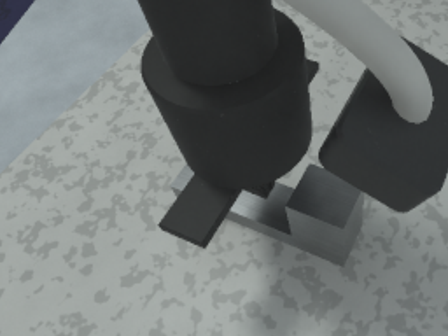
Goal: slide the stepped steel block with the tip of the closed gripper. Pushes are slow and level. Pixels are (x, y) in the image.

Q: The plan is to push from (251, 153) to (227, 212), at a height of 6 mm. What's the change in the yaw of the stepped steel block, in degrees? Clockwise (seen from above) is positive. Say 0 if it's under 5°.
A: -32

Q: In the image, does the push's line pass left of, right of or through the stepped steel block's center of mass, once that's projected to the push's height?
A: Left of it

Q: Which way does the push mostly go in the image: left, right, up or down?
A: down
